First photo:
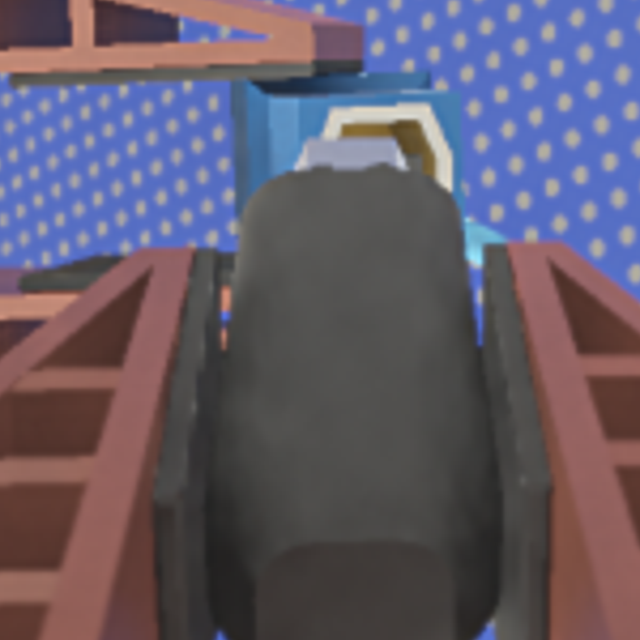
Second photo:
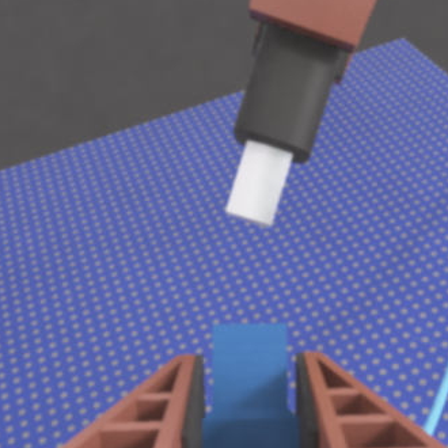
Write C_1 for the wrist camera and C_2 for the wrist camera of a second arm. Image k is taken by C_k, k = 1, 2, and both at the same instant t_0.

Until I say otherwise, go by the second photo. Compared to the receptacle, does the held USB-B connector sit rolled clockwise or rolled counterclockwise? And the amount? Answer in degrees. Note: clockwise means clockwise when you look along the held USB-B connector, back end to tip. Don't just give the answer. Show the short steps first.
Across its tip, its midline runs from [226, 214] to [270, 227]
Matched to the receptacle, that would run from [226, 214] to [270, 227]
So it's rolled about 0°
Answer: 0°
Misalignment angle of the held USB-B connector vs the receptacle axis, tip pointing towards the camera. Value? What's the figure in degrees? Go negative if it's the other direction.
-12
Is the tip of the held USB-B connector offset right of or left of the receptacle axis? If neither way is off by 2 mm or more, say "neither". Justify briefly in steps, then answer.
Tip at [248, 220], receptacle at [249, 327]
Gap along the axis ≈ 16.7 mm
Pushed straight in, it lands at [249, 324]
Its miss has a component of 0.1 px right
Scale that way ≈ 6.19 px/mm
Offset = 0.1 / 6.19 = 0.0 mm
Answer: neither
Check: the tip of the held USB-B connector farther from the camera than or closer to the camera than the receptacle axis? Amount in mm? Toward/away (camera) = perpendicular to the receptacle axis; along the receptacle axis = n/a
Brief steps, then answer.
The second photo: tip at [248, 220], receptacle at [249, 327]
The first photo: tip at [351, 189], receptacle at [383, 172]
Let g be the gap along the axis, d the offset away from the second photo's camera, and s the offset to the right in the second photo
s ≈ 0.0 mm
In the second photo it looks 17.2 mm out along the axis: 1.0 g - 0.1 d = 17.2
In the first photo it looks -1.8 mm out along the axis: 0.23 g + 0.94 d + 0.25 s = -1.8
Solving: g = 16.6 mm, d = -6.0 mm
Answer: 6.0 mm closer
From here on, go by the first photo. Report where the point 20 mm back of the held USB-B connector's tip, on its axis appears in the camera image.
[352, 321]
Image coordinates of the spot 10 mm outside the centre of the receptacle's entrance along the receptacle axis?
[414, 179]
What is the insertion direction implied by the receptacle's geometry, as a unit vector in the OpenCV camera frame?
[-0.30, 0.00, 0.95]
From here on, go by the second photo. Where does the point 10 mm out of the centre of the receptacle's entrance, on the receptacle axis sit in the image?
[248, 268]
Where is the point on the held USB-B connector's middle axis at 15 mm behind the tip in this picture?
[276, 131]
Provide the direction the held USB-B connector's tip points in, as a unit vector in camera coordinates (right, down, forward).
[-0.30, 0.95, 0.04]
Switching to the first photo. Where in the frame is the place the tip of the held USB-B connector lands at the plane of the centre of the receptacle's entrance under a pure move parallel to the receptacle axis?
[304, 177]
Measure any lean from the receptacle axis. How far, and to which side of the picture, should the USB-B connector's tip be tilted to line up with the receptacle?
11° to the left
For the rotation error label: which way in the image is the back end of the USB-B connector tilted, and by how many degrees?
Left, 11°
